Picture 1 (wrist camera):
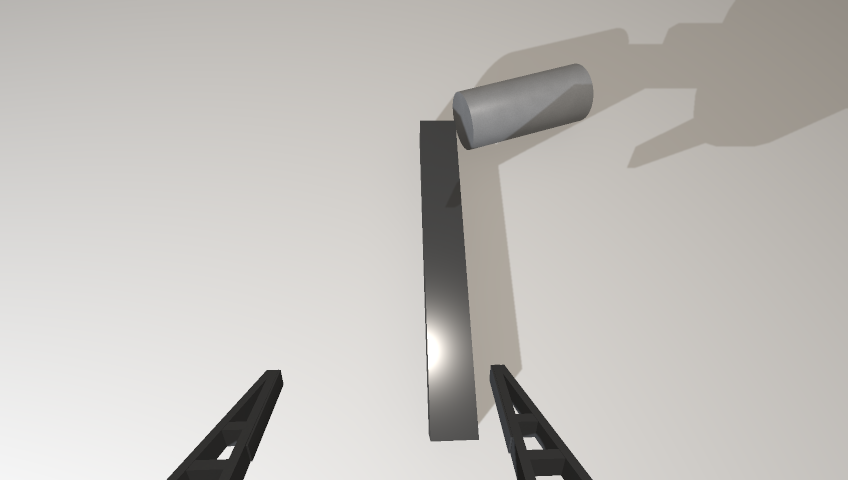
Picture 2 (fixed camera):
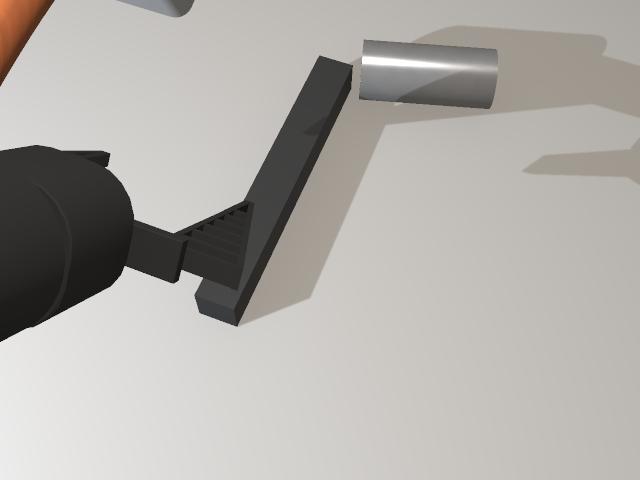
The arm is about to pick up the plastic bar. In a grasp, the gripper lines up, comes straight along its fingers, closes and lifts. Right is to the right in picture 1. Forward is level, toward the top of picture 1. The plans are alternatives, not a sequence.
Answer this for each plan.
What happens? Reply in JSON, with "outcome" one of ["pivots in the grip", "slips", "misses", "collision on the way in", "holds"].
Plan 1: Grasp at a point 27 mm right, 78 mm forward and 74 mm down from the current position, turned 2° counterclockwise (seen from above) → {"outcome": "holds"}
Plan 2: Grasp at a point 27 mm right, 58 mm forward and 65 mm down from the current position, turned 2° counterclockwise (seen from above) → {"outcome": "holds"}
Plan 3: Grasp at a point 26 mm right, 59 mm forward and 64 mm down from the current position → {"outcome": "holds"}
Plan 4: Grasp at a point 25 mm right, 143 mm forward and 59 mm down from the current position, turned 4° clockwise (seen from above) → {"outcome": "holds"}
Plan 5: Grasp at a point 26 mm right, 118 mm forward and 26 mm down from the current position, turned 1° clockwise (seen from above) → {"outcome": "misses"}
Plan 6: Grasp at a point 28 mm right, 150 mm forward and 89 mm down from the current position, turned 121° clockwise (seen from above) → {"outcome": "collision on the way in"}
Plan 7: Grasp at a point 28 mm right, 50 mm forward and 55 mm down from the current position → {"outcome": "misses"}
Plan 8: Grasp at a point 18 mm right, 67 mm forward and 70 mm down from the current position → {"outcome": "holds"}
